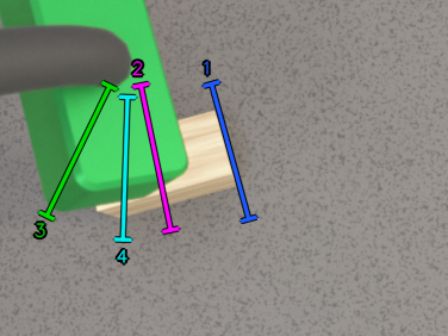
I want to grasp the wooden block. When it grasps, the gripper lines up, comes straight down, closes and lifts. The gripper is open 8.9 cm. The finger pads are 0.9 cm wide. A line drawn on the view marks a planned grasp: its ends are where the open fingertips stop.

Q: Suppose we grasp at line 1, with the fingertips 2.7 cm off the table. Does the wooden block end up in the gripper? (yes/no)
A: yes
